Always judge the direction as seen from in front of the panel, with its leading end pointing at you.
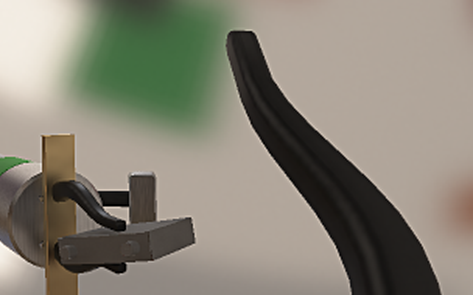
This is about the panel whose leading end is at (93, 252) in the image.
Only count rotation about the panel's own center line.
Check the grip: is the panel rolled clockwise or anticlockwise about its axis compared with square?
Anticlockwise
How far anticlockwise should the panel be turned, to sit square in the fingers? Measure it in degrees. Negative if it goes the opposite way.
-11
